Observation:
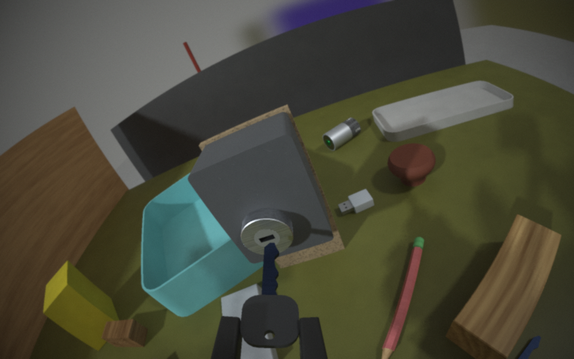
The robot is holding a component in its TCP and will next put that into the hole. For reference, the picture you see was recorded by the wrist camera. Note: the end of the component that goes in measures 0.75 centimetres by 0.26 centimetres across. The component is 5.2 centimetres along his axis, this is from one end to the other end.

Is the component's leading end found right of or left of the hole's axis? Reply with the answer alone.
right
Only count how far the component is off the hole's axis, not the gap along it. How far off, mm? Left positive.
-2.7 mm
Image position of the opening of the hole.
(266,238)
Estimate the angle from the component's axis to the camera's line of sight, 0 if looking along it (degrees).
48
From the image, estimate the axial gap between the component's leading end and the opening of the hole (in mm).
7.0
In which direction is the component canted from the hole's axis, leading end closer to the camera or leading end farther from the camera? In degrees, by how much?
1° closer
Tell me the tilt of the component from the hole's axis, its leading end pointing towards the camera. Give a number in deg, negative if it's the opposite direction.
1
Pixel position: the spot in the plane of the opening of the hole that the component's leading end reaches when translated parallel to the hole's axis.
(272,234)
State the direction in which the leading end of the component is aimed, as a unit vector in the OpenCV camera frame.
[-0.02, -0.55, 0.83]
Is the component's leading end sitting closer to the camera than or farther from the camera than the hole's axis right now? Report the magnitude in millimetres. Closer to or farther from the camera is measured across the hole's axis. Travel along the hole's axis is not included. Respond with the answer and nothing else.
3.1 mm closer
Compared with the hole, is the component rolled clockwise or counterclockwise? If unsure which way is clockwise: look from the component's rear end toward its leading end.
clockwise
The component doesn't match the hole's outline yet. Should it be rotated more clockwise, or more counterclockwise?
It should be rotated more counterclockwise.
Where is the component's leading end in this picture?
(272,244)
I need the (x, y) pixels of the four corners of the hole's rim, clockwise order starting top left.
(258,238), (272,234), (275,238), (261,242)
